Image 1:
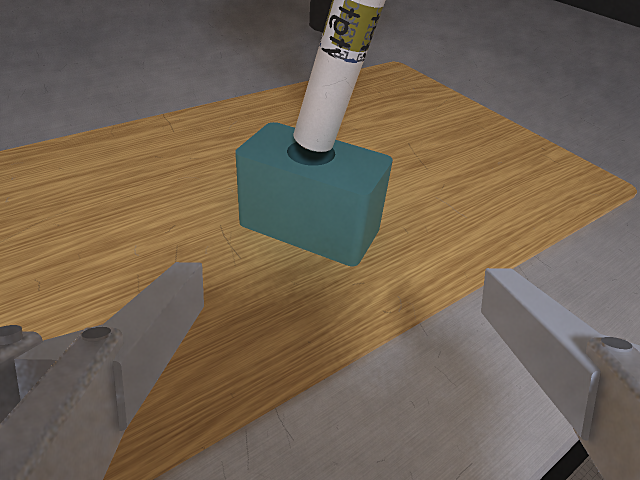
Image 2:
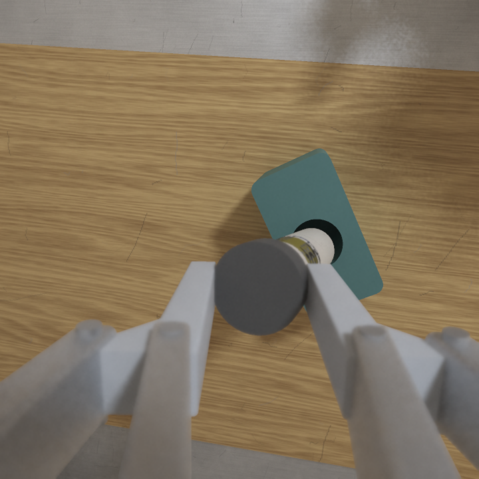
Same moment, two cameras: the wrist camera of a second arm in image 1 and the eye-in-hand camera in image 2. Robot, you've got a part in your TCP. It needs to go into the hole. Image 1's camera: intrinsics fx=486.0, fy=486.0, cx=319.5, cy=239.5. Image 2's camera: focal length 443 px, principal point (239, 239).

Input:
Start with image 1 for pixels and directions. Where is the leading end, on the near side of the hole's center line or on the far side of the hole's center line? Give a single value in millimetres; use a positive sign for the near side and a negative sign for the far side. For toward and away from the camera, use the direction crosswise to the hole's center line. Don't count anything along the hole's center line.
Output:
-2.7
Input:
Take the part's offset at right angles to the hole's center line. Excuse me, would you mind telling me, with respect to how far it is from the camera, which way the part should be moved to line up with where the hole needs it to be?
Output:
Nearer the camera
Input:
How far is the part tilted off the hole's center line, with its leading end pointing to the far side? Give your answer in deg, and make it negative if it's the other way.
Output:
0
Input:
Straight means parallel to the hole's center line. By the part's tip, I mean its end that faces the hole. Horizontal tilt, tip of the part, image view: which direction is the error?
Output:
Left
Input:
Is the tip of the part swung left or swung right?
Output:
It's swung left.
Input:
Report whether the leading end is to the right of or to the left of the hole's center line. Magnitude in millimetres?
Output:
Right, 0.5 mm
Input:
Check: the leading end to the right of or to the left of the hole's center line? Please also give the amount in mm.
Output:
Right, 0.5 mm
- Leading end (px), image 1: (312, 141)
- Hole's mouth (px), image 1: (311, 152)
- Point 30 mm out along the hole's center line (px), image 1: (314, 98)
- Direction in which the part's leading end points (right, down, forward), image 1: [-0.28, 0.71, 0.64]
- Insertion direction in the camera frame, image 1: [-0.07, 0.75, 0.66]
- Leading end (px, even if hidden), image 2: (311, 250)
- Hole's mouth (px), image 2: (316, 244)
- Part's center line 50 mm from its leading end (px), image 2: (291, 264)
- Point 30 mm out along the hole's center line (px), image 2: (317, 261)
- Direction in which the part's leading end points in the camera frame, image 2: [0.31, -0.08, 0.95]
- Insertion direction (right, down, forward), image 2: [0.15, -0.24, 0.96]
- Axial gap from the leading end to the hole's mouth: 5.1 mm
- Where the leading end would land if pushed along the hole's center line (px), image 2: (311, 247)
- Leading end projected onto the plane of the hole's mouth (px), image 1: (312, 149)
